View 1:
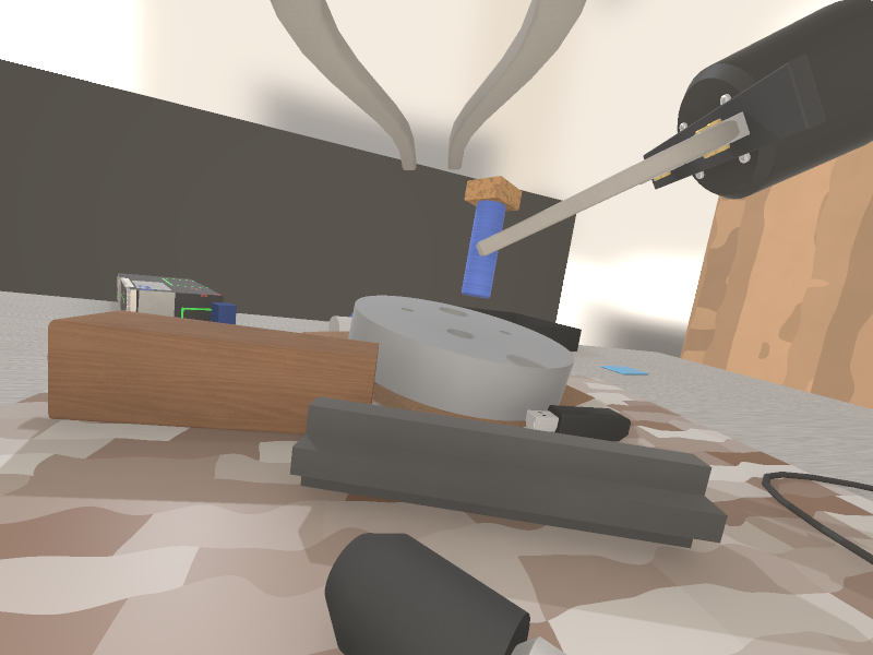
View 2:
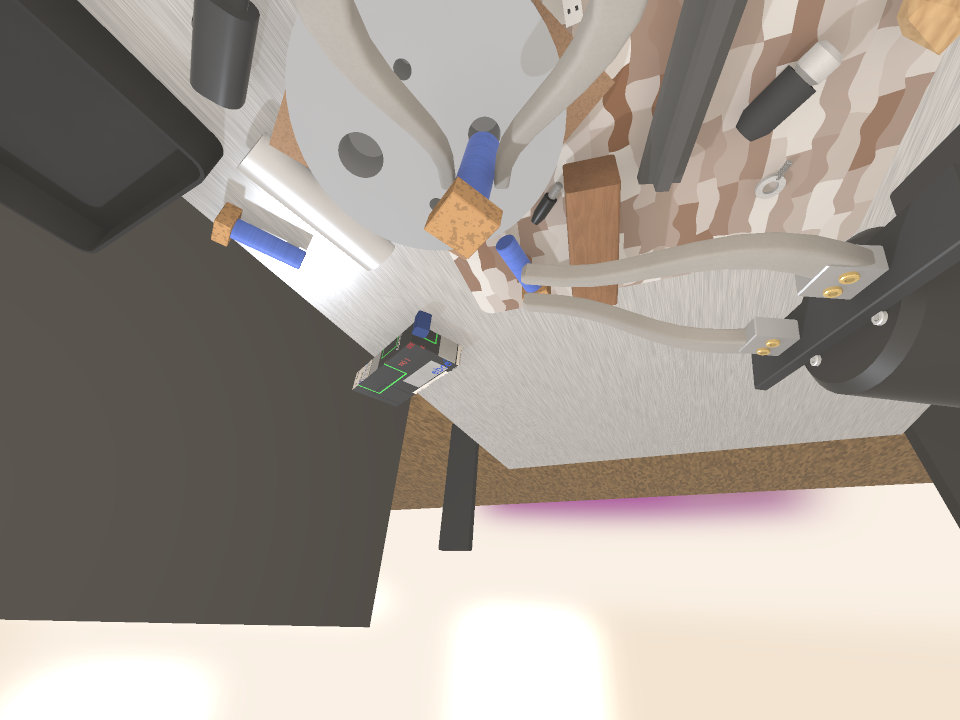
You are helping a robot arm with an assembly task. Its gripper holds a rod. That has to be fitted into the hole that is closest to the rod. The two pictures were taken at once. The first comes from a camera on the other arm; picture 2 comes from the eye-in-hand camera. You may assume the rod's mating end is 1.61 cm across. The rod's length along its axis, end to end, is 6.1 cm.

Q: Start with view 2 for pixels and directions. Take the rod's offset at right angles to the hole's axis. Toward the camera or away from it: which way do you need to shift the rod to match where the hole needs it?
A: Away
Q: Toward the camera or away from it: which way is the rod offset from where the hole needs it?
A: Toward
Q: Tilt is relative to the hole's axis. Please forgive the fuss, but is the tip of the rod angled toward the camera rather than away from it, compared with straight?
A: Yes
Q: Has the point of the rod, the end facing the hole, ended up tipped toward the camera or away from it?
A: Toward the camera
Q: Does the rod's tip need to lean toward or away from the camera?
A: It needs to lean away from the camera.
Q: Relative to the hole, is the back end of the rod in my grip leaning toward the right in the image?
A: No
